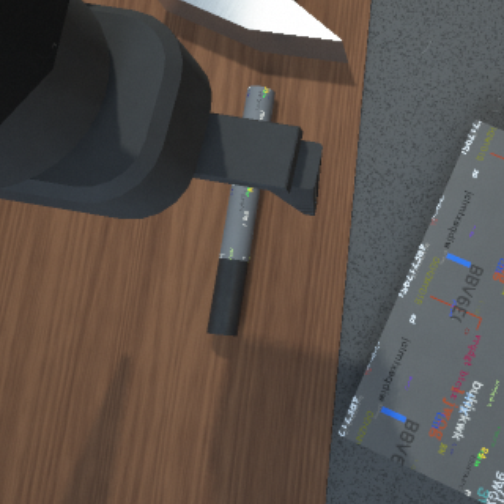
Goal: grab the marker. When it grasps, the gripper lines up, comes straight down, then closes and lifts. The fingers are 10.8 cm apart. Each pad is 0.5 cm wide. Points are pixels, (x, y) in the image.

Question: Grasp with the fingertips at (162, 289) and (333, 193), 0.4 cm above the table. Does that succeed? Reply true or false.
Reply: true
